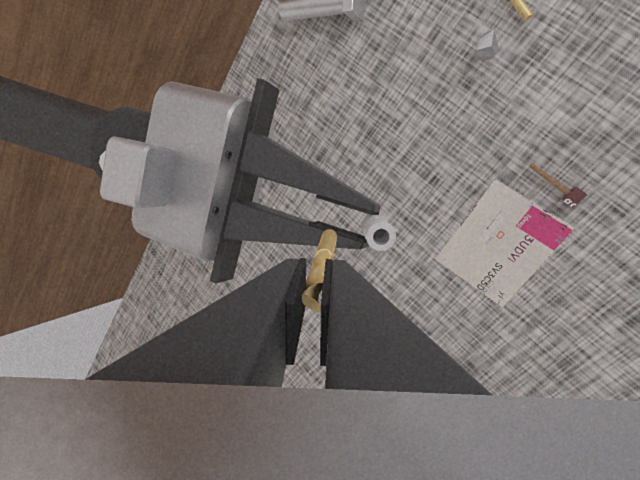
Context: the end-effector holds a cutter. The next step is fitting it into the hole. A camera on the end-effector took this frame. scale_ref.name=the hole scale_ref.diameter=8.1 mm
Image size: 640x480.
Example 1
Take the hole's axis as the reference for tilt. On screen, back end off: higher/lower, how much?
Lower, 5°
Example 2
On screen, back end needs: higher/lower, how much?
Higher, 5°
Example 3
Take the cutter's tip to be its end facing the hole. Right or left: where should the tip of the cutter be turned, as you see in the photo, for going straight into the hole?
left
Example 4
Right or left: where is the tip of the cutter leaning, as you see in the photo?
right
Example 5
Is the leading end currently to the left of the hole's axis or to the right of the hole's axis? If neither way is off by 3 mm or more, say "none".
Left
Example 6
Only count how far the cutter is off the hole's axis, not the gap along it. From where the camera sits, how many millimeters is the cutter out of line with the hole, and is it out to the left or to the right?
25 mm, to the left
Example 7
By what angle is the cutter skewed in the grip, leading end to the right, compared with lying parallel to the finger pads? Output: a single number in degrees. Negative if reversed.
2
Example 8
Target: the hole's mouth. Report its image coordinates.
[381, 236]
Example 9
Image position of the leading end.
[329, 236]
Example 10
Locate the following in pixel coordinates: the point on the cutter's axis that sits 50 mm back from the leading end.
[320, 270]
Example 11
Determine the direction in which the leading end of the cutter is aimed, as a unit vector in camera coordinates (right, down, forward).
[0.09, -0.25, 0.97]
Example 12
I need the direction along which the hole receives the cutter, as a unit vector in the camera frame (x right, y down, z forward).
[0.05, -0.16, 0.99]
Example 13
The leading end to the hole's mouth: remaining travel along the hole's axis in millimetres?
Unclear from nearly end-on: about 0 to 17 mm. A look from the side would settle it.
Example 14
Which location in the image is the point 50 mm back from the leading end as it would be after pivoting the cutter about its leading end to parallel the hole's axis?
[326, 258]
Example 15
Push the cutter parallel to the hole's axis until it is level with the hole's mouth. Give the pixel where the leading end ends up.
[329, 235]
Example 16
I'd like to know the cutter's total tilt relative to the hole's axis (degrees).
5°
